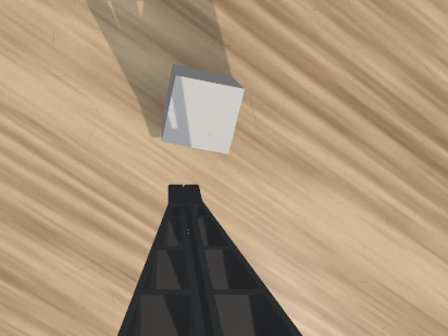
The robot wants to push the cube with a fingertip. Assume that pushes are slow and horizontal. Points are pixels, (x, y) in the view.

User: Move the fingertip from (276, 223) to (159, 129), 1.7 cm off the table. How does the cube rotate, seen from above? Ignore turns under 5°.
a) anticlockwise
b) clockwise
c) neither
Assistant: b

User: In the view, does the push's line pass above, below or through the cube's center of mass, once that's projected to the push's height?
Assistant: Below it

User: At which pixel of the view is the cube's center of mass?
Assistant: (199, 106)

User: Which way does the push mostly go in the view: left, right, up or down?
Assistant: left
